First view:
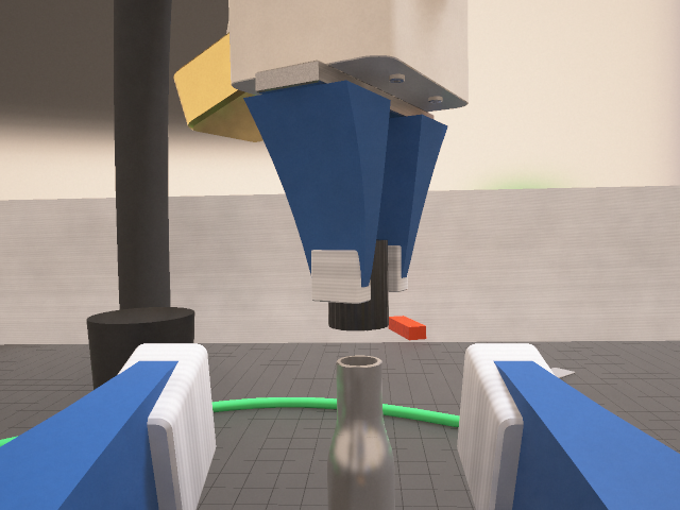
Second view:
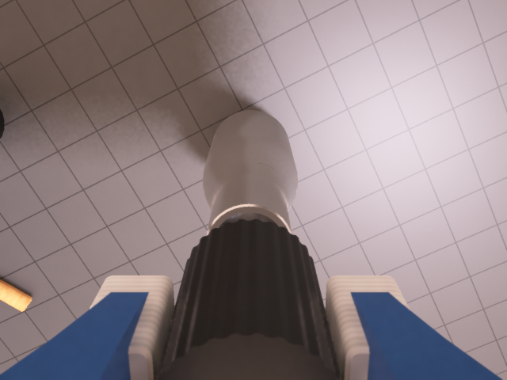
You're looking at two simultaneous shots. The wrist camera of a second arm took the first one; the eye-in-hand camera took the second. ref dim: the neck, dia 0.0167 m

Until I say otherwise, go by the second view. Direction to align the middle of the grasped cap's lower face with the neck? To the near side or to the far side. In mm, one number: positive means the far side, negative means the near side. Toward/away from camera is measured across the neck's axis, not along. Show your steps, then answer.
The second view: leading end at (250, 279), neck at (249, 245)
The first view: leading end at (358, 325), neck at (359, 360)
Let g be the gap along the axis, d the offset away from the second view's camera, and s the offset to the right in the second view
s ≈ 0.3 mm
In the second view it looks 5.6 mm out along the axis: 0.43 g + 0.9 d = 5.6
In the first view it looks 12.7 mm out along the axis: 0.97 g - 0.12 d + 0.22 s = 12.7
Solving: g = 13.0 mm, d = 0.0 mm
Final answer: 0.0

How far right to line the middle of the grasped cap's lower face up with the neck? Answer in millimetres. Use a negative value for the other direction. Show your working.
Leading end at (250, 279), neck at (249, 245)
Gap along the axis ≈ 13.1 mm
Pushed straight on, it lands at (250, 245)
Its miss has a component of 1.5 px right
Scale that way ≈ 5.27 px/mm
Offset = 1.5 / 5.27 = 0.3 mm
Final answer: -0.3
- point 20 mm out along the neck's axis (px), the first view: (358, 306)
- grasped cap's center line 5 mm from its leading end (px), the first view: (358, 311)
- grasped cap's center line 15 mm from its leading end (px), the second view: (249, 332)
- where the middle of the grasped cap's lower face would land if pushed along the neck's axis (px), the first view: (359, 360)
